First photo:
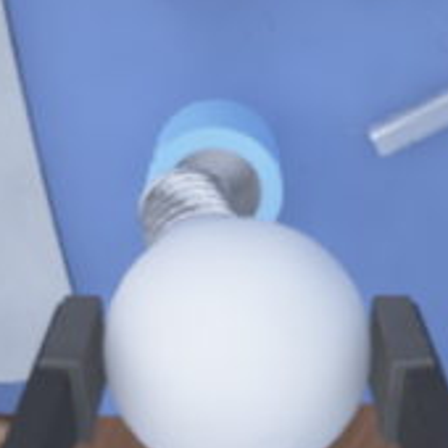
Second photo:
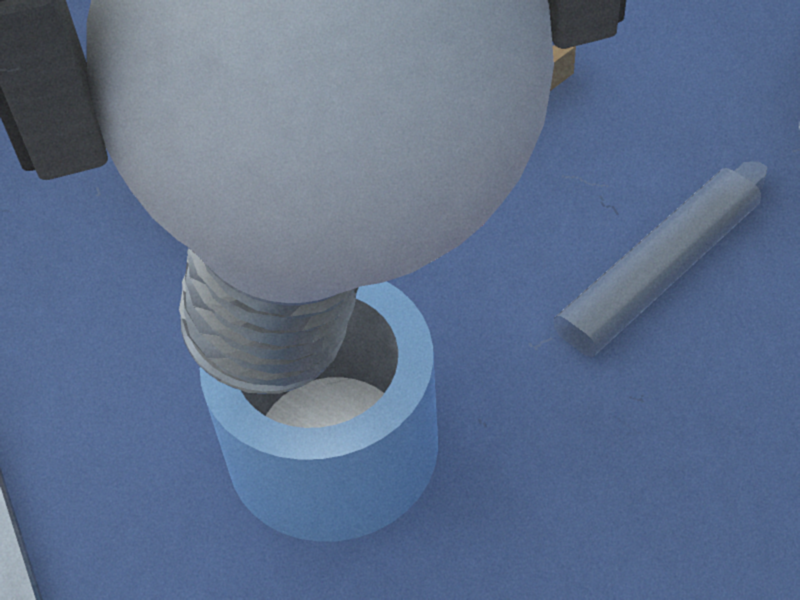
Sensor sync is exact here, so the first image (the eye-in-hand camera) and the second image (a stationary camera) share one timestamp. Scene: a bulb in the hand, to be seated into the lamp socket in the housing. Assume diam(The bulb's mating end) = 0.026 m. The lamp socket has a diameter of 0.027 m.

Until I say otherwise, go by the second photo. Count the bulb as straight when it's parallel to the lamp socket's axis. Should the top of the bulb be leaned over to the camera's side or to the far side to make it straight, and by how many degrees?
To the far side, 6 degrees.
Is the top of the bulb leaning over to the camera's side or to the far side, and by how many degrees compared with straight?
To the camera's side, 6 degrees.
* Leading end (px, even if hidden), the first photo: [184, 206]
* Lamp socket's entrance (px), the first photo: [214, 192]
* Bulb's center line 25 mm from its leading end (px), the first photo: [203, 258]
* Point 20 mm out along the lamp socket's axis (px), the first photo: [212, 223]
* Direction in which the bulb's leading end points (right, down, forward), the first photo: [-0.24, -0.39, 0.89]
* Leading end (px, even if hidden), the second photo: [260, 326]
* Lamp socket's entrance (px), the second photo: [316, 357]
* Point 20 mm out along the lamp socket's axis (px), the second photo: [302, 281]
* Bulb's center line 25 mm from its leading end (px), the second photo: [283, 230]
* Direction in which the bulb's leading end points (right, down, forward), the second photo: [-0.22, 0.56, 0.80]
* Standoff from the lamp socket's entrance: 11.0 mm
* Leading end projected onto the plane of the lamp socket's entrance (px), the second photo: [270, 366]
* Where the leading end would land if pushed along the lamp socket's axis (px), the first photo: [187, 190]
